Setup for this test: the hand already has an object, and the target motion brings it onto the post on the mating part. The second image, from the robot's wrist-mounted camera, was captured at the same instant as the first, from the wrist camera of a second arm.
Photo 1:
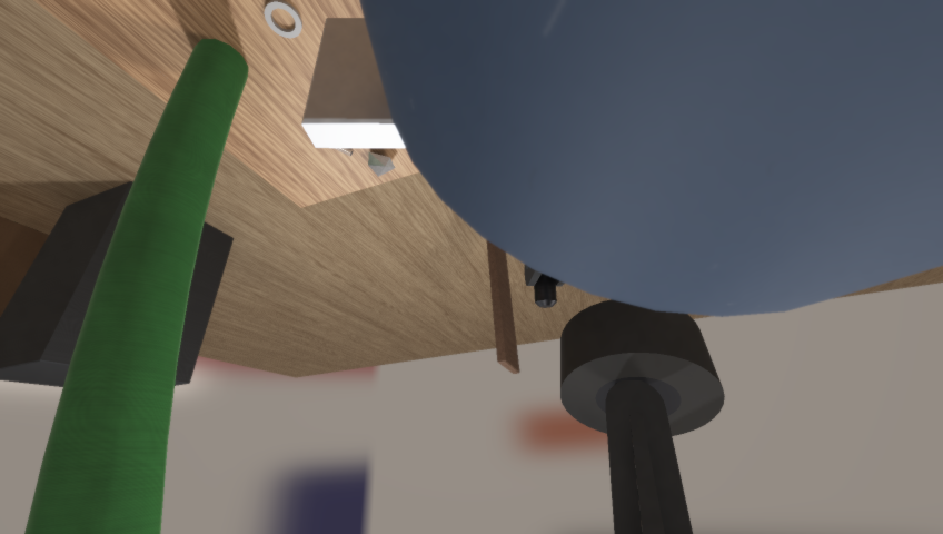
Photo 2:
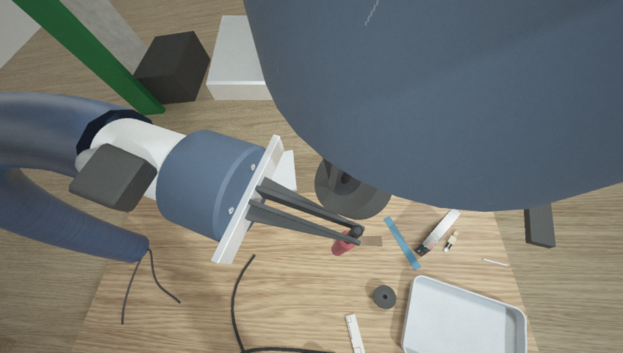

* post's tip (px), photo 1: (546, 306)
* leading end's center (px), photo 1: (626, 343)
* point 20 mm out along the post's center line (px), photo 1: (549, 364)
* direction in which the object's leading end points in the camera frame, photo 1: [0.19, -0.62, 0.76]
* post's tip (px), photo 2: (357, 230)
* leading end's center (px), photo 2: (360, 186)
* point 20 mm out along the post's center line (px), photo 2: (363, 225)
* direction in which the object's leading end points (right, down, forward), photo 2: [0.58, 0.31, 0.75]
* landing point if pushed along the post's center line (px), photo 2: (356, 193)
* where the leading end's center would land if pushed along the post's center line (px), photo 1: (621, 301)
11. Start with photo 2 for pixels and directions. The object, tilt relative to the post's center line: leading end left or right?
right
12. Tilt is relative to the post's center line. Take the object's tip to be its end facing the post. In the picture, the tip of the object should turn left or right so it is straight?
left
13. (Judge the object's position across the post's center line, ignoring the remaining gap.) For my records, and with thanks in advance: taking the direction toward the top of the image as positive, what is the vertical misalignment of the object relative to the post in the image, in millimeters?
+25.1 mm
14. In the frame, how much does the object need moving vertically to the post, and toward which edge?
25.1 mm, toward the bottom edge
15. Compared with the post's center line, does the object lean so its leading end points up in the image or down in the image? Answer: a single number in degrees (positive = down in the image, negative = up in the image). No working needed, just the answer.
0.5
